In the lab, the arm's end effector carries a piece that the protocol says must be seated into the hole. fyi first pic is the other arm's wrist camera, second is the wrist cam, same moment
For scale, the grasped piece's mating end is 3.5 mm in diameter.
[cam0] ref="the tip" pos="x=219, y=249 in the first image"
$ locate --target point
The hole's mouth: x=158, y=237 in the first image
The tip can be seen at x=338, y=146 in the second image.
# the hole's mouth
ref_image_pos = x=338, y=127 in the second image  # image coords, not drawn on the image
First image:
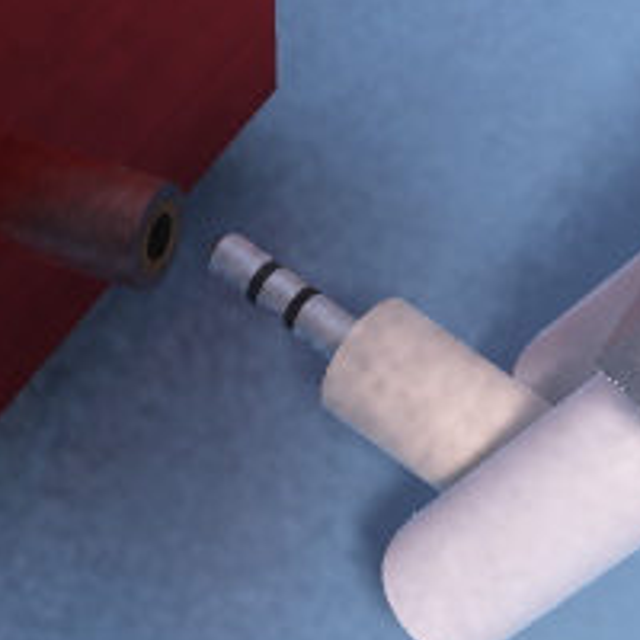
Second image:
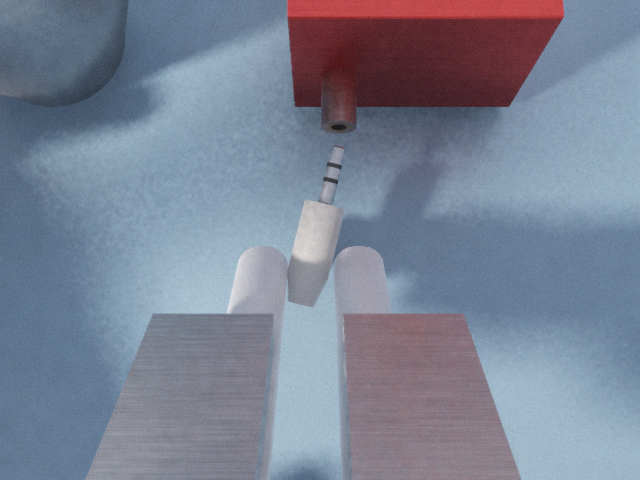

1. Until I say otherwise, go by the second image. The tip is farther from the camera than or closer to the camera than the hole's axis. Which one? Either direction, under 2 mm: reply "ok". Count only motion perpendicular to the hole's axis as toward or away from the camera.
ok
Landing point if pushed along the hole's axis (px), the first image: x=158, y=231
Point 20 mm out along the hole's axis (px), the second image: x=339, y=209
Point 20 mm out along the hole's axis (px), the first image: x=404, y=310

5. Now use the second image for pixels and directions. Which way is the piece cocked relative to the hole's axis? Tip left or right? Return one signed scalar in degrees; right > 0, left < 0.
14
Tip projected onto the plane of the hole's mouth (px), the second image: x=338, y=126

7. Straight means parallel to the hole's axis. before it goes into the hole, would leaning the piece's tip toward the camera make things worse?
yes

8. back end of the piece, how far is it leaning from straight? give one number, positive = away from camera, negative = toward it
+11°
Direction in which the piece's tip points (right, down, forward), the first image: [-0.77, -0.59, 0.25]
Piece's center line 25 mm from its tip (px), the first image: x=481, y=438
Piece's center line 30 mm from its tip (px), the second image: x=308, y=272
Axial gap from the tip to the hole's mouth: 5.0 mm

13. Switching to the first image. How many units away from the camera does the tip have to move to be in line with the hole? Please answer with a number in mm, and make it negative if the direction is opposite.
0.4

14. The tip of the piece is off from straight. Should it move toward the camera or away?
toward
